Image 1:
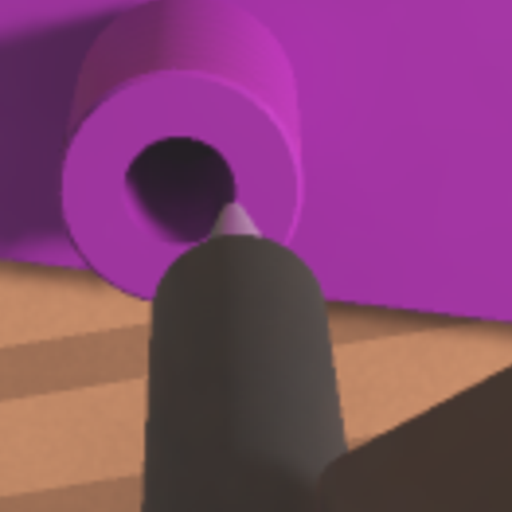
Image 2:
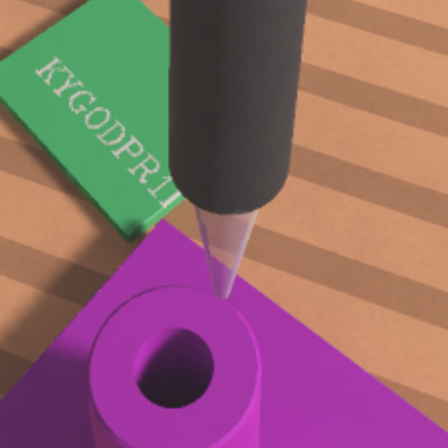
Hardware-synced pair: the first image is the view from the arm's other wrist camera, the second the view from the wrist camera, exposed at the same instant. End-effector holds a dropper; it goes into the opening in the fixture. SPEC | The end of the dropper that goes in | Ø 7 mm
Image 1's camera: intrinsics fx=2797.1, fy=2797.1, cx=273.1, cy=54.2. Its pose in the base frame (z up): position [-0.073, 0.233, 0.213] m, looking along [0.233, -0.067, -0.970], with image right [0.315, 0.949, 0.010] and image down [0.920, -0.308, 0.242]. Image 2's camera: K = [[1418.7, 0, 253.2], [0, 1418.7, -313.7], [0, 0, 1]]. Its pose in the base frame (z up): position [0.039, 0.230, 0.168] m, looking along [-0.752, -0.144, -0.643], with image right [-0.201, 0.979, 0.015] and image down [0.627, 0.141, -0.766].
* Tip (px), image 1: [233, 213]
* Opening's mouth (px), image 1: [179, 190]
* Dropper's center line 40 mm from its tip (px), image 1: [244, 433]
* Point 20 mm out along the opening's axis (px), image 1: [172, 284]
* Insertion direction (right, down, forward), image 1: [-0.01, -0.24, 0.97]
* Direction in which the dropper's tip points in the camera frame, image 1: [-0.03, -0.22, 0.98]
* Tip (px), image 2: [221, 292]
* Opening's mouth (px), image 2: [174, 367]
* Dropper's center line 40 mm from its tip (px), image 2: [237, 17]
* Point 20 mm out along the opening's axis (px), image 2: [169, 263]
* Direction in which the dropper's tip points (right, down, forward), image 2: [-0.04, 0.77, 0.63]
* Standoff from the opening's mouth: 14.0 mm
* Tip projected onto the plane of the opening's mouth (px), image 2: [221, 362]
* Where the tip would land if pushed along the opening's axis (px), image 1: [234, 152]
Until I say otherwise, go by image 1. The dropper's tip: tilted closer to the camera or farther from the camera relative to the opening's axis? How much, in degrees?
Farther, 1°
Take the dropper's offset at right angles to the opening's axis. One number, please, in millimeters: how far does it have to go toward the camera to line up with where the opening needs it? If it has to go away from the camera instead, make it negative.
-2.9 mm
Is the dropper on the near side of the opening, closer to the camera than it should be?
Yes
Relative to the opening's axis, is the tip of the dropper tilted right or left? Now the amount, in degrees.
Left, 1°
